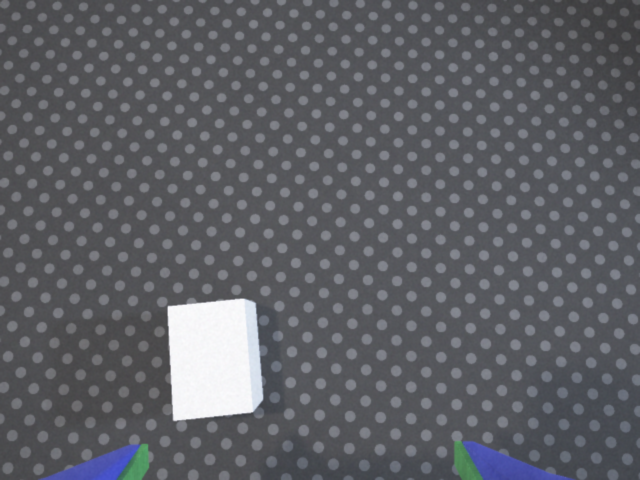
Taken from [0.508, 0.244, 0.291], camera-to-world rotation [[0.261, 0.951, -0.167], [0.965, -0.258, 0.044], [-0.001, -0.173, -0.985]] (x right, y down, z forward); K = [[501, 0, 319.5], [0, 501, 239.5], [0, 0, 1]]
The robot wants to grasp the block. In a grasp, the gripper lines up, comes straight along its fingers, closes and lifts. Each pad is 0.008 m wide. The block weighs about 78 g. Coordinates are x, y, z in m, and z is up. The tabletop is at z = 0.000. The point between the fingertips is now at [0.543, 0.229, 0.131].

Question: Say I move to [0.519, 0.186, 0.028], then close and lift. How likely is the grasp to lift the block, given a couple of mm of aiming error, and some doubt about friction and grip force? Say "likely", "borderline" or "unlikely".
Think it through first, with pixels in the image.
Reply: Open fingertips: [125, 378] and [306, 377]
Their height above the table: 0.028 m
Way in: clear.
The fingers overlap it by 0.017 m from their tips.
Width at the pads: 0.038 m
Once gripped, the pads press on it about 5° from head-on.
Weight: about 78 g
Center of mass: [218, 355]
The pads can hold that.
Answer: likely
